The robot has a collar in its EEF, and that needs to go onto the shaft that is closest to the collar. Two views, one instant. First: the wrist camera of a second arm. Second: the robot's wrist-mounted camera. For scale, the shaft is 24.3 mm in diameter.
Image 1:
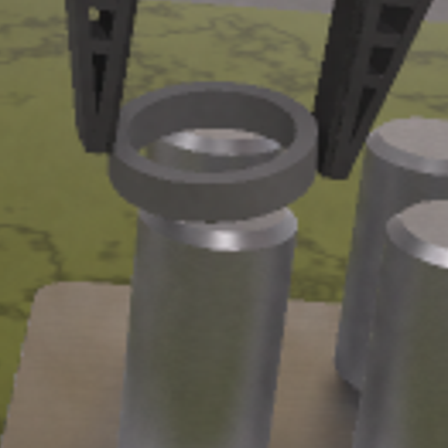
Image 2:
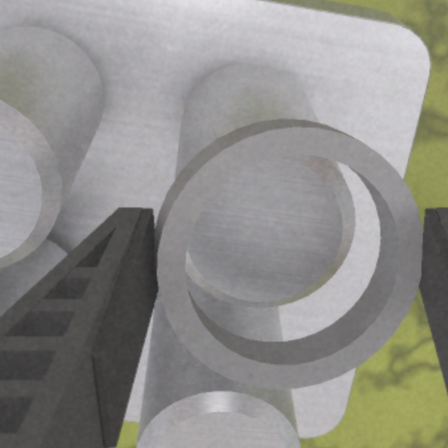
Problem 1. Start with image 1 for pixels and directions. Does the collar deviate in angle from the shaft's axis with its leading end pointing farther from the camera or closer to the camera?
farther
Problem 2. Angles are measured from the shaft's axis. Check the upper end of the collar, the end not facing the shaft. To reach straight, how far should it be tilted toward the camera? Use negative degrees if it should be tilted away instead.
-8.9°
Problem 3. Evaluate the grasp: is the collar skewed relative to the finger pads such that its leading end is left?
no
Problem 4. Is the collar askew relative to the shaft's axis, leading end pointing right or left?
right
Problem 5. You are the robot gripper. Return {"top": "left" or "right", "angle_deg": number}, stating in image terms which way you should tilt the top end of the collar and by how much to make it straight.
{"top": "right", "angle_deg": 6.1}
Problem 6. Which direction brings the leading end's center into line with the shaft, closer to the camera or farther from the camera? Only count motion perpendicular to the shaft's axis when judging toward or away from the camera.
farther
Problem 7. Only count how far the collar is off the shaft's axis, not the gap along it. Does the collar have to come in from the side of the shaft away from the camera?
No
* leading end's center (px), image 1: [212, 168]
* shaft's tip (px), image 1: [219, 204]
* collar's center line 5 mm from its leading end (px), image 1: [212, 139]
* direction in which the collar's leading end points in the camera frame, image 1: [0.01, 0.84, 0.54]
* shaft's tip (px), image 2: [264, 231]
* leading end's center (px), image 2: [282, 246]
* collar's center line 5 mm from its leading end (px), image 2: [292, 258]
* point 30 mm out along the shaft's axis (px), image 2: [284, 359]
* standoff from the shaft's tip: 6.1 mm
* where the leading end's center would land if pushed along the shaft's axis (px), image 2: [278, 226]
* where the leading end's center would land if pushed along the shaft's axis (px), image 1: [208, 206]
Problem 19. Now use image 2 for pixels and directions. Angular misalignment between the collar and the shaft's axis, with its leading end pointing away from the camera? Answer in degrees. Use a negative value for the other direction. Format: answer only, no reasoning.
6.0
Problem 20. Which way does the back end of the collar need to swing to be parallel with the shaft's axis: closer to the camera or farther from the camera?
farther
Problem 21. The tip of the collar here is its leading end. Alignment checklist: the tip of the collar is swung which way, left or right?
left
